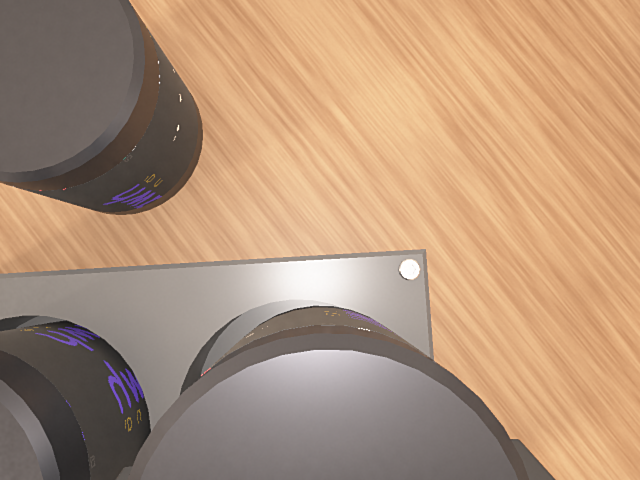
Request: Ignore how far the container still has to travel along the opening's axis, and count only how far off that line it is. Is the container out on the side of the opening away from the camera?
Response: No

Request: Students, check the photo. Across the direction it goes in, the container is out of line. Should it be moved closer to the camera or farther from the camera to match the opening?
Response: Farther

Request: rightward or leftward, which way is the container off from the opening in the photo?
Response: rightward

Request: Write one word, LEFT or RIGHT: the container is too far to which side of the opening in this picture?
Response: RIGHT
